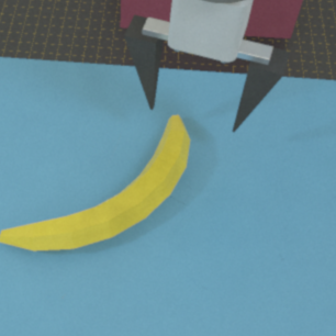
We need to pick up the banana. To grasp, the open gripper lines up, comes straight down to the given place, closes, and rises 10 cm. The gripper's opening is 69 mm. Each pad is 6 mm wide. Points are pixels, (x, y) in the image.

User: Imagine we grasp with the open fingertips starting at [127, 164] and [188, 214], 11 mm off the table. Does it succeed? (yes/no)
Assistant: yes
